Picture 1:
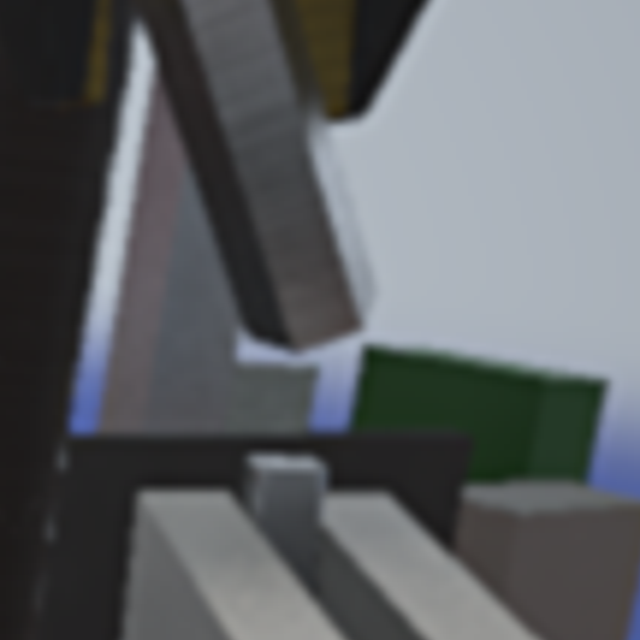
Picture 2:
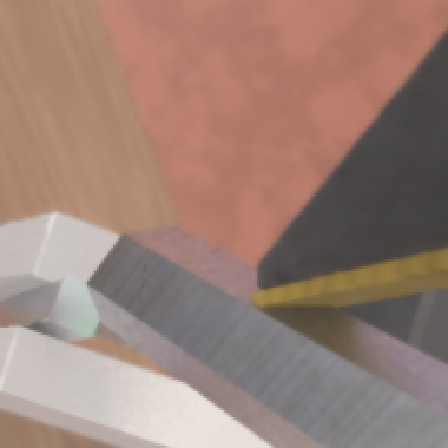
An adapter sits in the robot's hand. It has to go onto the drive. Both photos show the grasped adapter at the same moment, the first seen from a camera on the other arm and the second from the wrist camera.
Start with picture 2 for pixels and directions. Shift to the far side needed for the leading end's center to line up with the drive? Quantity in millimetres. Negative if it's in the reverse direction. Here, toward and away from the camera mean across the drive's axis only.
-0.5
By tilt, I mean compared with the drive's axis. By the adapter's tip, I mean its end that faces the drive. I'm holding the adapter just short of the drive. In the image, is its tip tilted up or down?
Up
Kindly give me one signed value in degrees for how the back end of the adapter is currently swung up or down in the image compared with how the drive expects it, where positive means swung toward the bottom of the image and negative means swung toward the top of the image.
+34°
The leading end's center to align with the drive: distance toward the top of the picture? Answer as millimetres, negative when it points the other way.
-1.7
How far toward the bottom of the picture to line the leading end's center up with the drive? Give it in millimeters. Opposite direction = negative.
1.7
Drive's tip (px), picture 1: (285, 462)
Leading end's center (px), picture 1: (312, 318)
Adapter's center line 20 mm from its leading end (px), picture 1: (257, 138)
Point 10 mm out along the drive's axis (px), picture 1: (294, 360)
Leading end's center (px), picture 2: (136, 274)
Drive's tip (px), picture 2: (78, 306)
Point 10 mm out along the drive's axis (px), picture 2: (118, 295)
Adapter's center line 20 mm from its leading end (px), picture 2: (267, 355)
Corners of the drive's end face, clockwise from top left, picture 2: (66, 274), (111, 294), (91, 338), (46, 318)
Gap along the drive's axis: 14.1 mm
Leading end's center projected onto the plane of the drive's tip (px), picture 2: (78, 293)
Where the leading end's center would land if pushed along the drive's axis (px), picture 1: (300, 462)
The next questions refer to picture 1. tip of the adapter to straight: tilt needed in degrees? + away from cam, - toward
-30°
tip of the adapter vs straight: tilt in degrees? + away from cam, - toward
+30°
